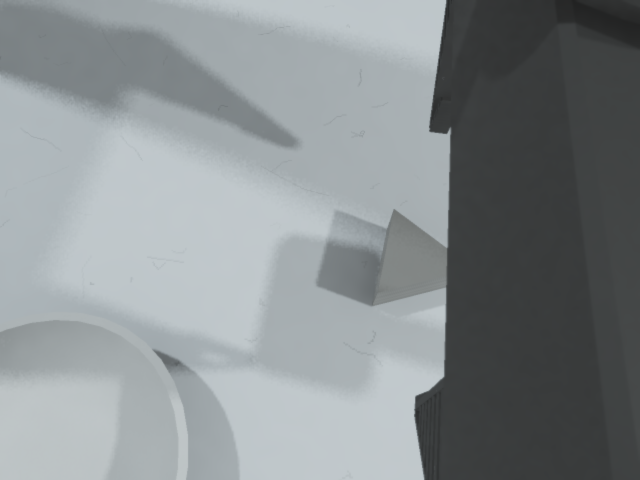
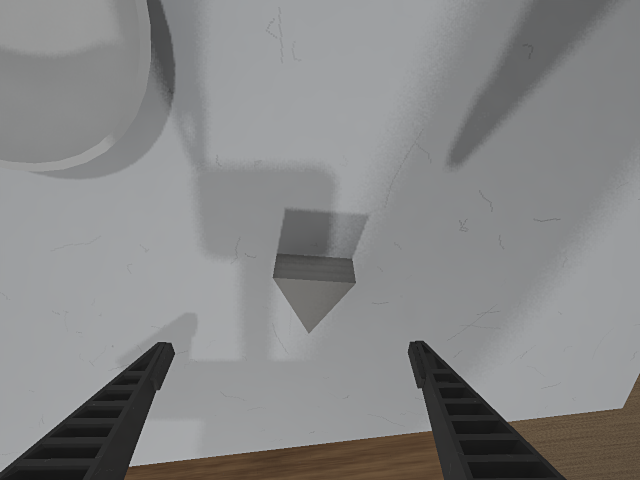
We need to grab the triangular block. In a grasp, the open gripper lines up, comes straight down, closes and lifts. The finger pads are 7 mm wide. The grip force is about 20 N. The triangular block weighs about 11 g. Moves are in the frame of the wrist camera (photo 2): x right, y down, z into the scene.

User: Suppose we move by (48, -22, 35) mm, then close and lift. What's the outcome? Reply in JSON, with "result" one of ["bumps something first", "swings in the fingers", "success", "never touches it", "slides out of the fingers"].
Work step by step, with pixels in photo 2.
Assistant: Open fingertips: (298, 283) and (485, 282)
Their height above the table: 5 mm
Way in: a finger hits the triangular block at (296, 306).
Answer: {"result": "bumps something first"}

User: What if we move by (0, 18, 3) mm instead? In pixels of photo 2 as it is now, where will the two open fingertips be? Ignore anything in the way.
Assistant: (177, 388) and (407, 386)

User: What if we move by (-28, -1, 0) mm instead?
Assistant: (105, 345) and (340, 344)

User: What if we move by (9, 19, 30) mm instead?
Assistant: (218, 366) and (411, 365)

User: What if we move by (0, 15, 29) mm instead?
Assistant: (199, 359) and (393, 358)
